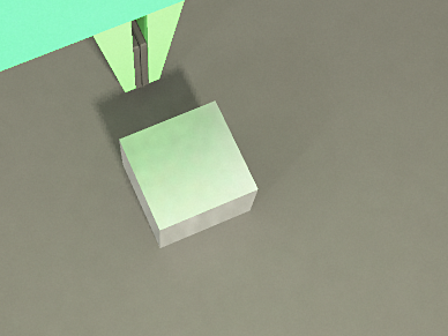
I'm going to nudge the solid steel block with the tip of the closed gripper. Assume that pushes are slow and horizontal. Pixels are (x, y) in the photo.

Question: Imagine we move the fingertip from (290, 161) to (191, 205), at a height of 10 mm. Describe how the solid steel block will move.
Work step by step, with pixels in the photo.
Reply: In the photo, it goes mostly left.
The center of mass is at (187, 176).
The push's line passes below the center of mass.
Pushing left, below the center of mass, turns it clockwise.
Answer: It slides, and turns clockwise by about 25° (seen from above).
